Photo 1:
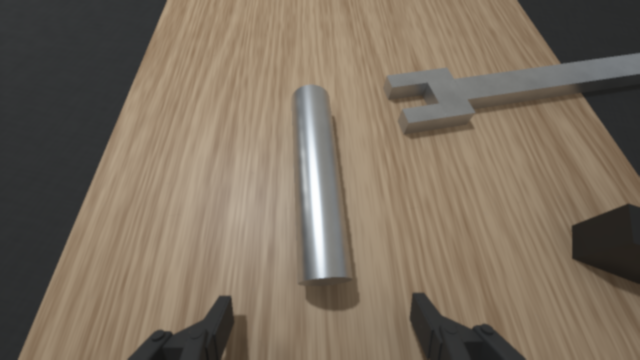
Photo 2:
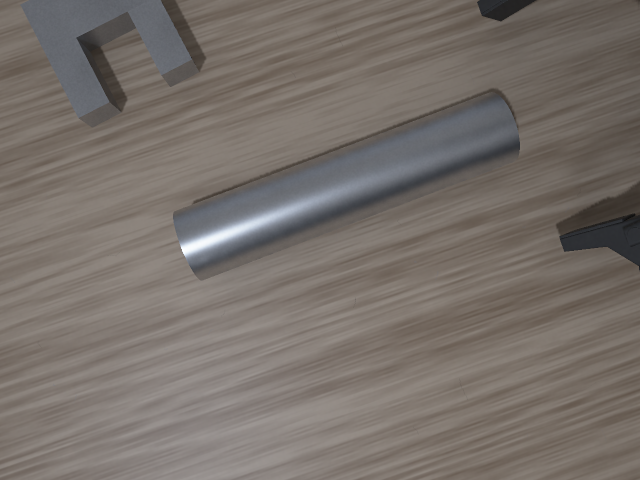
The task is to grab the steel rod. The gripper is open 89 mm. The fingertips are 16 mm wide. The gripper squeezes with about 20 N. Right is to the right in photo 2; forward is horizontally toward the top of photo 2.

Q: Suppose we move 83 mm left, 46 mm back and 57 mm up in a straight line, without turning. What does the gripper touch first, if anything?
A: Nothing
